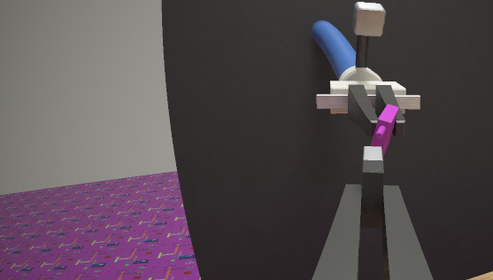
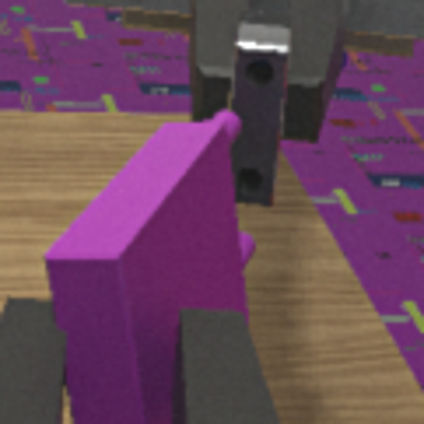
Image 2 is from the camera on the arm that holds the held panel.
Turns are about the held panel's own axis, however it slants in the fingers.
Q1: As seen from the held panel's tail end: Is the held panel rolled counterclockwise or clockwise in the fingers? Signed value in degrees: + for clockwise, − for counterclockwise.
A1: -12
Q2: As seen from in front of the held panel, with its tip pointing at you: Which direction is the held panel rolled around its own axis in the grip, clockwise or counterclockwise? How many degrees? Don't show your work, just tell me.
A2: 12° clockwise
